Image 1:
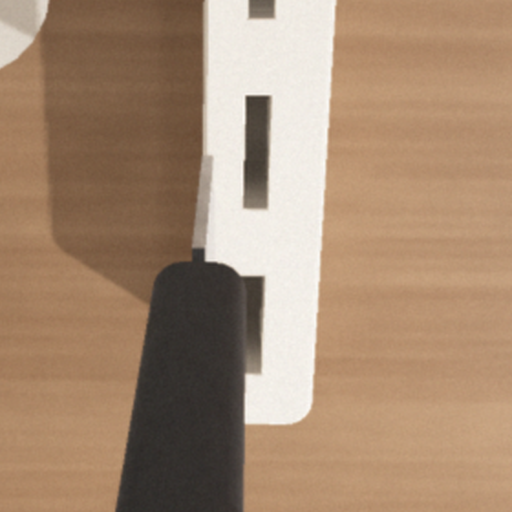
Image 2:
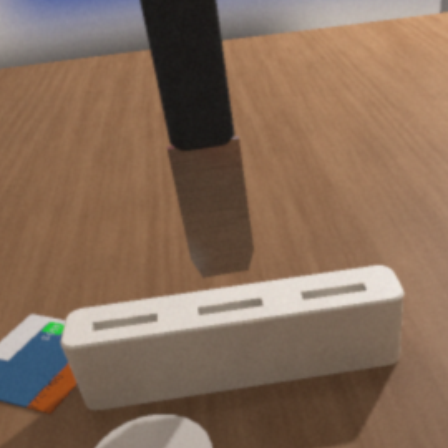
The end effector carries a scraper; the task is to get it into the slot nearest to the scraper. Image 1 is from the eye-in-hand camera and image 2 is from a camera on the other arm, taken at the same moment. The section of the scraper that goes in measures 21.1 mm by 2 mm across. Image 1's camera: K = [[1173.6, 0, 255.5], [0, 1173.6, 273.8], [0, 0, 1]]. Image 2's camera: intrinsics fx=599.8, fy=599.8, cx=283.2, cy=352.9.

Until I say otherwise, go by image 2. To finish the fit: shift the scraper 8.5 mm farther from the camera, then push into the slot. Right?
Yes. It's already straight, so go ahead.

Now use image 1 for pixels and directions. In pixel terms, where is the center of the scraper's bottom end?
(210, 194)

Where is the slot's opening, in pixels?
(256, 153)

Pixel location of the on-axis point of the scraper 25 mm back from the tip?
(205, 253)

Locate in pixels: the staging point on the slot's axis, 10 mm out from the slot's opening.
(256, 172)

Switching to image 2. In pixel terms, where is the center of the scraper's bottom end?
(225, 273)

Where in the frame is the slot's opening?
(229, 306)

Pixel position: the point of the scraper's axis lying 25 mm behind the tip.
(214, 205)

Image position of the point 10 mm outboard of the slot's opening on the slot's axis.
(226, 284)

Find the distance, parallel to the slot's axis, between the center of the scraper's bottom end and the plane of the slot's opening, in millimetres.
19.8 mm

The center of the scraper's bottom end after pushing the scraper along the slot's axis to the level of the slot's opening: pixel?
(233, 319)

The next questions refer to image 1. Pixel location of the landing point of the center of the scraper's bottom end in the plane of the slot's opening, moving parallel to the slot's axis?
(213, 155)
